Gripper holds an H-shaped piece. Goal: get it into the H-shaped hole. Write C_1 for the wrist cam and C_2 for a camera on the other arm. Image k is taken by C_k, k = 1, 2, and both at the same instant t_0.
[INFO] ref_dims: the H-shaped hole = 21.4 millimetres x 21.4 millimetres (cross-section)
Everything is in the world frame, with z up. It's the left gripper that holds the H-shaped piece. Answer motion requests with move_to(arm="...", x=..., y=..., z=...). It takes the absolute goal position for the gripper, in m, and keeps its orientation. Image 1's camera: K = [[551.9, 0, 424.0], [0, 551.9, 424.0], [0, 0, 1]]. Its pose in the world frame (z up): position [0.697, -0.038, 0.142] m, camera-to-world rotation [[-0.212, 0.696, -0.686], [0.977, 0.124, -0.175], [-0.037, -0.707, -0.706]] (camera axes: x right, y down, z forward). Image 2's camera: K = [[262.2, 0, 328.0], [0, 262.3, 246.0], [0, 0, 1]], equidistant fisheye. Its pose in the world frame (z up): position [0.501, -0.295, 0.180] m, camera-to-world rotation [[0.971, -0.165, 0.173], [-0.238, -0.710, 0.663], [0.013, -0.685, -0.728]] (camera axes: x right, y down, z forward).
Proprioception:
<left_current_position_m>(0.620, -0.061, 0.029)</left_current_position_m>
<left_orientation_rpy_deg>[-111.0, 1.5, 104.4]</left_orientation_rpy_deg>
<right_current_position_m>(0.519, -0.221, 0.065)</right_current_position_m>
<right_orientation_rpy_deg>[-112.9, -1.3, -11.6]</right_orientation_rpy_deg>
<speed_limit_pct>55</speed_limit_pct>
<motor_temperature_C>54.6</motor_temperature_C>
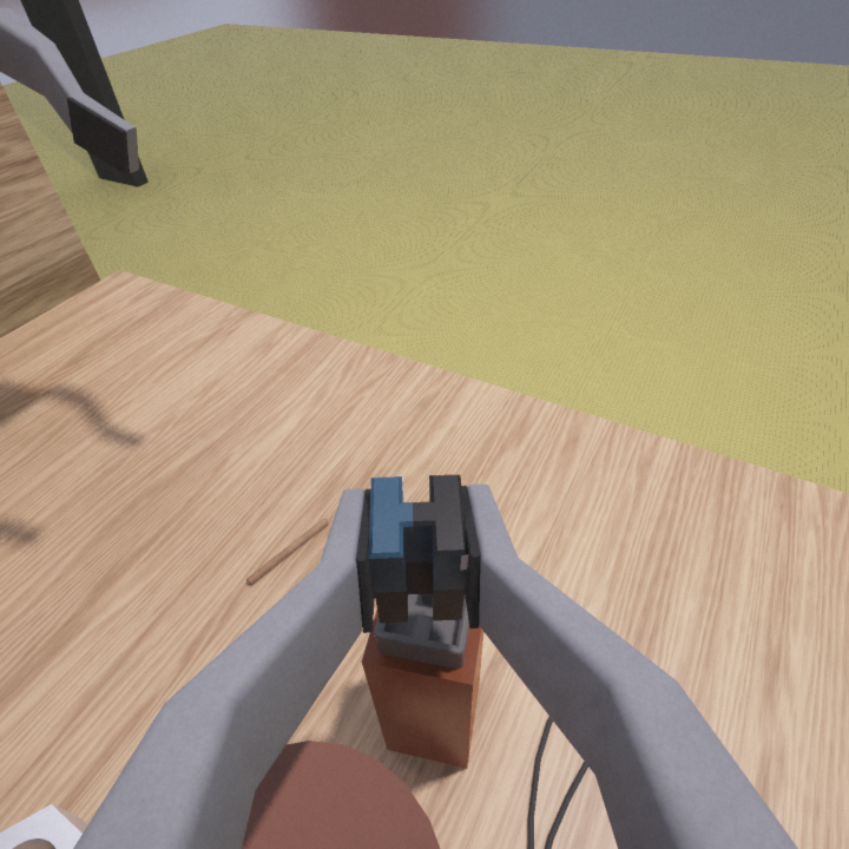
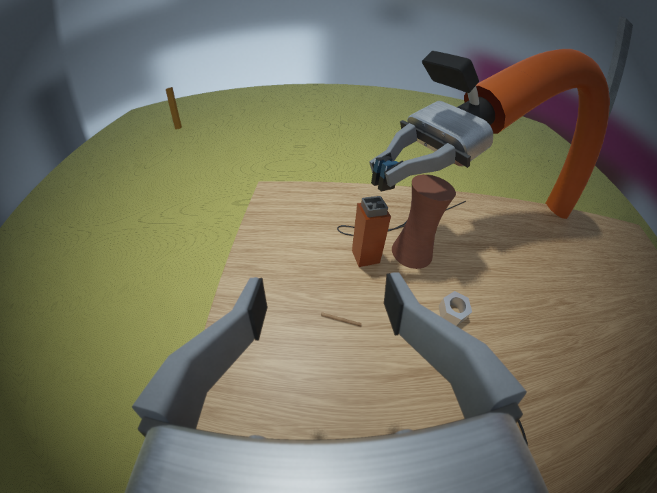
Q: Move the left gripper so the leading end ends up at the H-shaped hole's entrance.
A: move_to(arm="left", x=0.613, y=-0.061, z=0.006)

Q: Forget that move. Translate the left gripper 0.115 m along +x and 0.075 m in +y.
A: move_to(arm="left", x=0.735, y=0.014, z=0.029)

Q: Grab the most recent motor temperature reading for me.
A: 54.6 C
